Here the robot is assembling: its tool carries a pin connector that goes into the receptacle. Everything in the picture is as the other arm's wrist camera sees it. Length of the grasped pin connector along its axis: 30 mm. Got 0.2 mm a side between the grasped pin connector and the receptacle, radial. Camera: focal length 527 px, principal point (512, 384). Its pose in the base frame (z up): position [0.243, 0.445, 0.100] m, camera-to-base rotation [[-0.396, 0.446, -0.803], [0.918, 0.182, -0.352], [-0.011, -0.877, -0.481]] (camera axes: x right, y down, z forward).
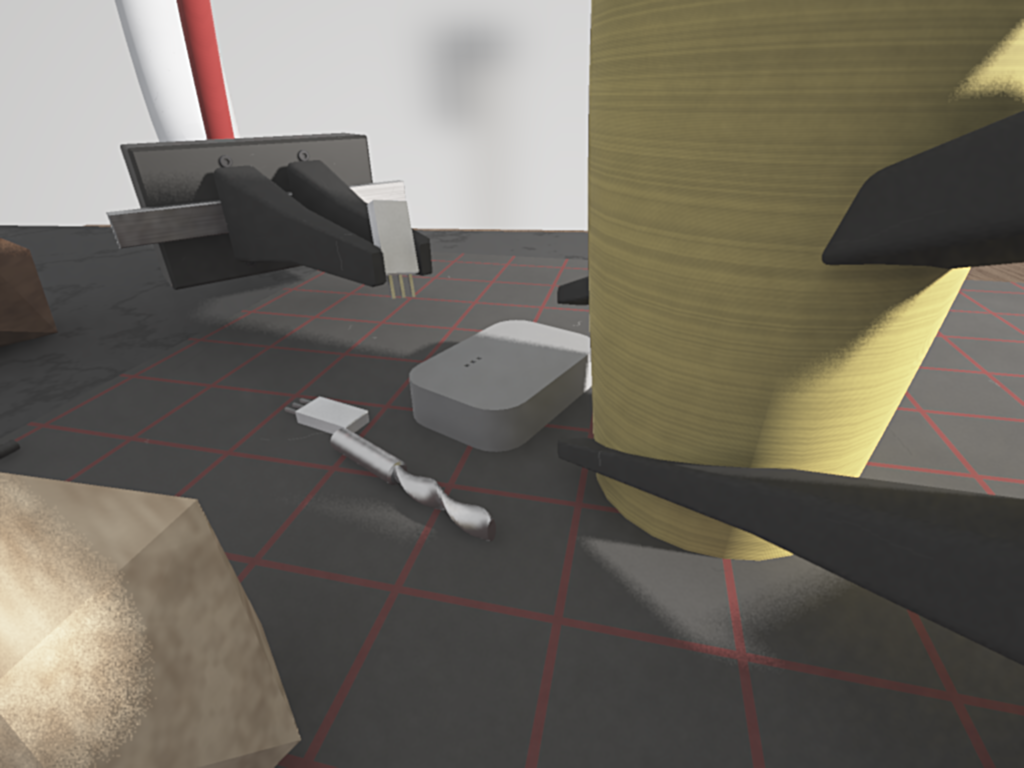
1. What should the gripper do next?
Swing the pin connector's upper end 5° right and 24° closer to the camera, pivoting on its leading end. Turn it 16° counterclockwise, as seen from its upper end. Move the pin connector 21.7 mm right and 6.4 mm farther from the camera. Then slide it straight in.
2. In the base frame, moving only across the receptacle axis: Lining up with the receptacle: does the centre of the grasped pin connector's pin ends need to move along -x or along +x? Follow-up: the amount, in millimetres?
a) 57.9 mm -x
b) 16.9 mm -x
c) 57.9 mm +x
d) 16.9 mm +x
b
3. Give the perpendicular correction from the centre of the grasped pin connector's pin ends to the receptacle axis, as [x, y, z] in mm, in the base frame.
[-16.9, 15.0, 0.0]
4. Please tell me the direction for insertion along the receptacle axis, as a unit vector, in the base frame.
[0.00, 0.00, -1.00]
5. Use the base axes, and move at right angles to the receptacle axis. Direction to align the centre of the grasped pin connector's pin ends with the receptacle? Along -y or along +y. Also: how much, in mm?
15.0 mm +y
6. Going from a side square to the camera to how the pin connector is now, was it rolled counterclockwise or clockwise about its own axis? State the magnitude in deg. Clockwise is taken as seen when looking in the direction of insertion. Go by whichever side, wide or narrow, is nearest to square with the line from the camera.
26° counterclockwise
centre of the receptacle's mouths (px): (473, 361)
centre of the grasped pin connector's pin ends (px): (403, 297)
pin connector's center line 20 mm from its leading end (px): (392, 234)
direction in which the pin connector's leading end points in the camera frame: [0.15, 0.98, 0.09]
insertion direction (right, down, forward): [0.01, 0.88, 0.48]
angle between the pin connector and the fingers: 67°
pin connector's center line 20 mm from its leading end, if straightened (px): (396, 234)
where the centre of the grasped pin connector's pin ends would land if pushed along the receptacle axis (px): (412, 374)
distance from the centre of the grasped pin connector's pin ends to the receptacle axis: 22.6 mm
